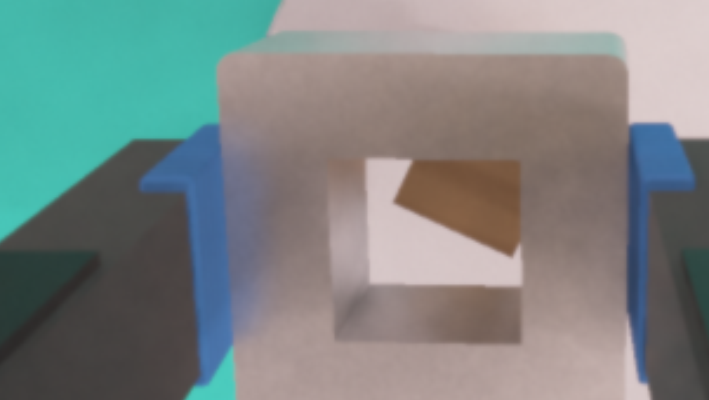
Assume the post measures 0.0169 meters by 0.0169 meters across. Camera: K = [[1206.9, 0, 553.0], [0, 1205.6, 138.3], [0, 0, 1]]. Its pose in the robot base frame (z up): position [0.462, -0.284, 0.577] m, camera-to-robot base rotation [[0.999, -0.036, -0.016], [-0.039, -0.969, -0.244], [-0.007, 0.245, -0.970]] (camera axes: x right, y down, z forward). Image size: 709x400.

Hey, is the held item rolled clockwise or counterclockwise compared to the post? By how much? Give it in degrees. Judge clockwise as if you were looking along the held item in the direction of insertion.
26.1° counterclockwise
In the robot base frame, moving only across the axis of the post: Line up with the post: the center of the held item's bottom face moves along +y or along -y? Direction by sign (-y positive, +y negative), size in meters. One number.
-0.003
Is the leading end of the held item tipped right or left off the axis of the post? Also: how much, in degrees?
3.0° right
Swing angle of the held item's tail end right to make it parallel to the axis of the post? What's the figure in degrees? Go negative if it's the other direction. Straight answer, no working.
+3.0
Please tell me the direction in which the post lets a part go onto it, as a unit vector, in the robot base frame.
[0.00, 0.00, -1.00]
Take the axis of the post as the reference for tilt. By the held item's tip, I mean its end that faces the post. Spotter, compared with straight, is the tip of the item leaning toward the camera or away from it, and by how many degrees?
Away from the camera, 1.6°
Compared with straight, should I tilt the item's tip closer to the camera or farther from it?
Closer to the camera.
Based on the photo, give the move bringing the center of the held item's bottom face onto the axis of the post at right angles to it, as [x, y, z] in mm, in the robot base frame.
[3.6, 2.6, 0.0]
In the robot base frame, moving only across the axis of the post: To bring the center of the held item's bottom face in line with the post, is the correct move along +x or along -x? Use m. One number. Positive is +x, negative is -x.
+0.004
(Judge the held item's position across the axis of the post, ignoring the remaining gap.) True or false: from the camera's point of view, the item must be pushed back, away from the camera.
False
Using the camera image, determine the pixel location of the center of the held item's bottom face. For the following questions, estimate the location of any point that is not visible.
(450, 205)
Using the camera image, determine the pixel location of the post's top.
(480, 173)
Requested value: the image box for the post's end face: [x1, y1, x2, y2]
[391, 85, 570, 258]
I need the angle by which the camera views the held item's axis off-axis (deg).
16.9
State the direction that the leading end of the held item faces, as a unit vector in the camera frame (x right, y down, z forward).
[0.05, -0.21, 0.98]
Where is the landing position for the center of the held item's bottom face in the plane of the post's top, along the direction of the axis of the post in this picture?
(453, 194)
